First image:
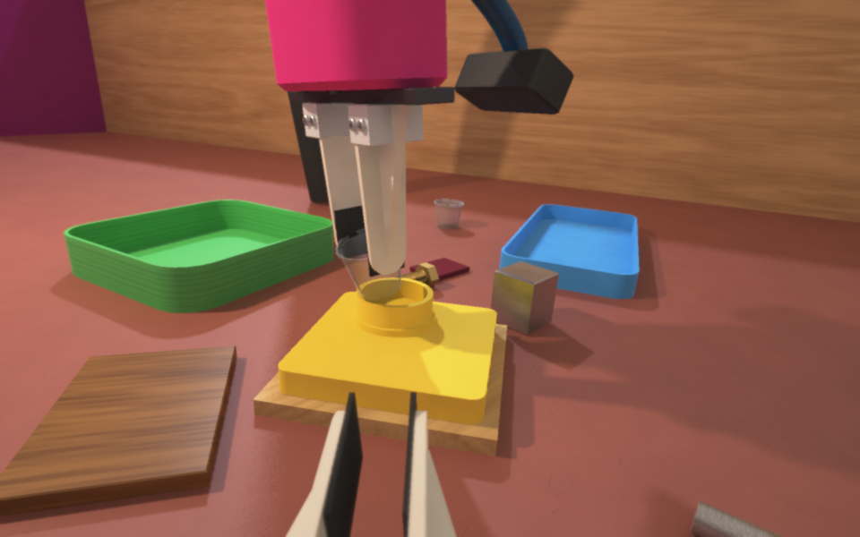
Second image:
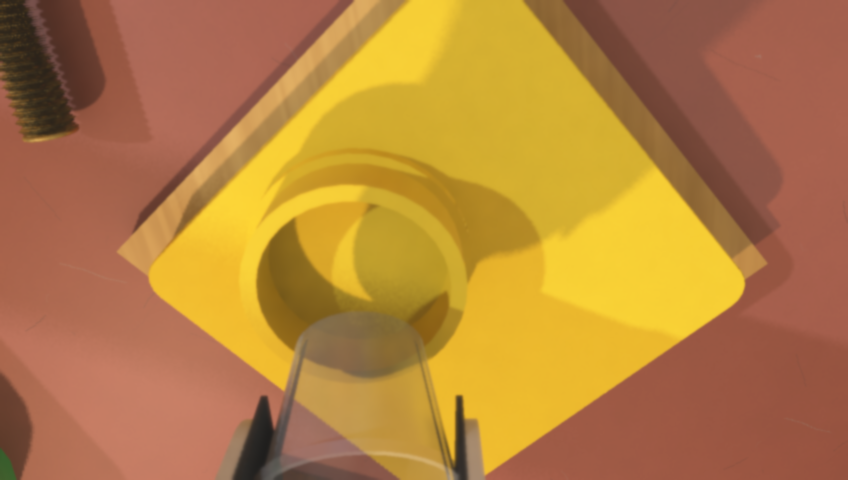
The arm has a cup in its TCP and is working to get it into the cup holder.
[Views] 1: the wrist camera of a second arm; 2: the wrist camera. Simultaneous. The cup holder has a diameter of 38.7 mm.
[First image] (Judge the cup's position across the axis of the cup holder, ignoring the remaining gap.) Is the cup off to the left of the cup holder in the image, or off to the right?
It's off to the left.
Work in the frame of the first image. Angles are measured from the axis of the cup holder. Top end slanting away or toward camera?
toward
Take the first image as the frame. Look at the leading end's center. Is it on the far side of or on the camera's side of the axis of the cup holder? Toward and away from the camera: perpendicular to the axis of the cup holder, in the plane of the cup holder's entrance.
Camera's side
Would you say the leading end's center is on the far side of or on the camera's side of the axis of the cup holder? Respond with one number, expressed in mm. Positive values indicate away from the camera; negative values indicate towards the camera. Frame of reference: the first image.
-6.5
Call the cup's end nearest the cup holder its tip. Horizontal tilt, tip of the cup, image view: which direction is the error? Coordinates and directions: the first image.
Right
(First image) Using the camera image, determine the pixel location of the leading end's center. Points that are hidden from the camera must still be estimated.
(380, 286)
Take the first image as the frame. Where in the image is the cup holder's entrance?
(395, 291)
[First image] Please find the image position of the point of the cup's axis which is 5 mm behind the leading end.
(378, 279)
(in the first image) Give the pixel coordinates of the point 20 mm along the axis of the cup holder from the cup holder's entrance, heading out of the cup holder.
(395, 259)
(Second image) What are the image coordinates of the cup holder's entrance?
(354, 292)
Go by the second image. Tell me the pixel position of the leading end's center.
(360, 352)
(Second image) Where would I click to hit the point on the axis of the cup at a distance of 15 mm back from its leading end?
(360, 420)
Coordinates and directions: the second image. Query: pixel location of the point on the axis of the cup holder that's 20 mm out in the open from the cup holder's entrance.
(344, 351)
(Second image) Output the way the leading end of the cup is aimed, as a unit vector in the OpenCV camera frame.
[-0.07, -0.69, 0.72]
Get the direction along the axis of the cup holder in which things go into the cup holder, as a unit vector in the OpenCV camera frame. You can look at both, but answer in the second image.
[-0.02, -0.42, 0.91]
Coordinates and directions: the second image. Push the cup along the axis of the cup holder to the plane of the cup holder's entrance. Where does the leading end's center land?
(362, 336)
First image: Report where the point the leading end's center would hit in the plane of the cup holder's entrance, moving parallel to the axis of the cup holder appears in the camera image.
(380, 295)
